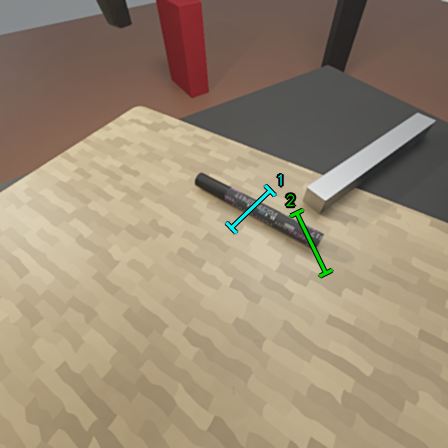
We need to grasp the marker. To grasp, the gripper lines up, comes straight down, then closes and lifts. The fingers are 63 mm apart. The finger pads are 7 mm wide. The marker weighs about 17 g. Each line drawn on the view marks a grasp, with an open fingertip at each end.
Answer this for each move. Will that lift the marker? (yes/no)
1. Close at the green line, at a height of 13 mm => no
